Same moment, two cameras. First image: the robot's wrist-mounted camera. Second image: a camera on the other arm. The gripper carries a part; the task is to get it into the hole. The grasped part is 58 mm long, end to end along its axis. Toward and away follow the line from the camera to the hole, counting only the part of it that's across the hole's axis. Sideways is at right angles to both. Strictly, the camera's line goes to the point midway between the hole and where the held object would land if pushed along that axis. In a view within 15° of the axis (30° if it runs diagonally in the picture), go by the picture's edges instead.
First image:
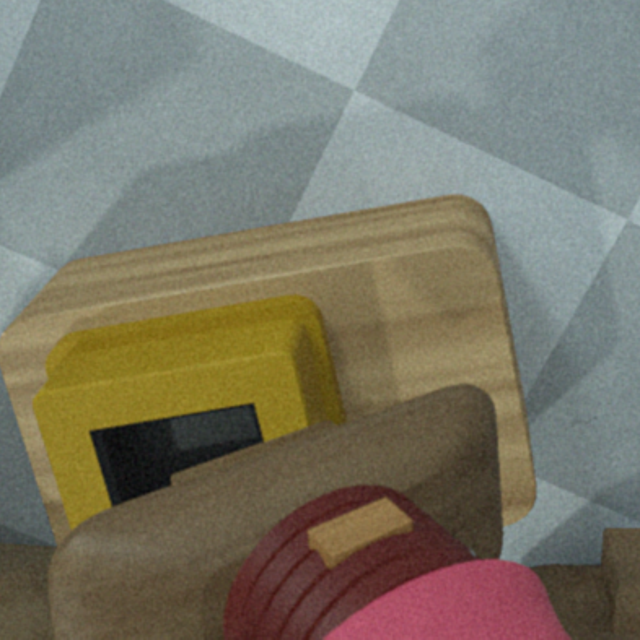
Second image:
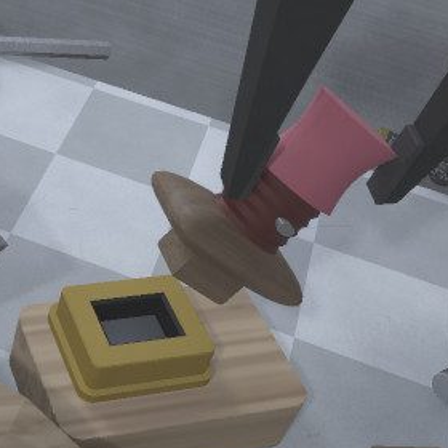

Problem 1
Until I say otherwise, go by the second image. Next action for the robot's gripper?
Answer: Tilt the part's back end 26 degrees to the left and 24 degrees nearer to the camera, pivoting on its tip. Roll it 9 degrees anticlockwise, as seen from its back end. Shift the part 8 mm to the left and 10 mm nearer to the camera. Then slide it straight in.
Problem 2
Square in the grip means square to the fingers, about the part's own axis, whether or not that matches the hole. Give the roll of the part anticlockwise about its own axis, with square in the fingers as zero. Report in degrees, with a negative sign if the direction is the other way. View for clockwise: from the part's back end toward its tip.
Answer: 2
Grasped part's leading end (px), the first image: [255, 497]
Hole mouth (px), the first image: [185, 468]
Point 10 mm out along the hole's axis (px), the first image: [164, 520]
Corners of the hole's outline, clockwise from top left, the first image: [97, 435], [248, 410], [272, 501], [124, 526]
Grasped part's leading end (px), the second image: [188, 274]
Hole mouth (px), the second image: [137, 318]
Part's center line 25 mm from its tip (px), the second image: [258, 212]
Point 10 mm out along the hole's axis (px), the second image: [146, 293]
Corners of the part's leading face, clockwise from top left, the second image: [157, 244], [202, 274], [218, 305], [172, 275]
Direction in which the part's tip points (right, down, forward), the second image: [-0.63, 0.66, 0.40]
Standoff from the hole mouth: 12 mm
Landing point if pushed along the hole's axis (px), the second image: [176, 305]
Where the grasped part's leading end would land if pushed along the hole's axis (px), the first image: [274, 435]
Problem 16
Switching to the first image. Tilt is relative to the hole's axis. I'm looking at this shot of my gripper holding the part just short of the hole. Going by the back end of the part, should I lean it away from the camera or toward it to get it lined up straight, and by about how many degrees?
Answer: Away from the camera, 21°
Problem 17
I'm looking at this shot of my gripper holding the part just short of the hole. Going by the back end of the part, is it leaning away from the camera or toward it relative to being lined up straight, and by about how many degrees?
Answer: Toward the camera, 21°
